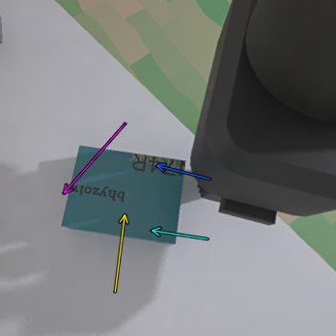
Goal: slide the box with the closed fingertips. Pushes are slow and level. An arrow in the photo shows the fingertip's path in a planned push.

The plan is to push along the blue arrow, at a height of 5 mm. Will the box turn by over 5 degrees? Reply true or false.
true
